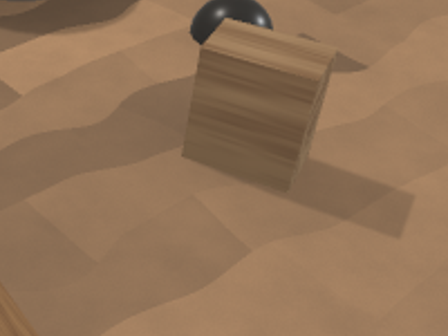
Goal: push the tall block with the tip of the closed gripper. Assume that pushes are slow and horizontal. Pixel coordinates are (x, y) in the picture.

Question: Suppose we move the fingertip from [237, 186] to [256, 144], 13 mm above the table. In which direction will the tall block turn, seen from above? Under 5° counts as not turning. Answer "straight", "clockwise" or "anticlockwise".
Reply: anticlockwise
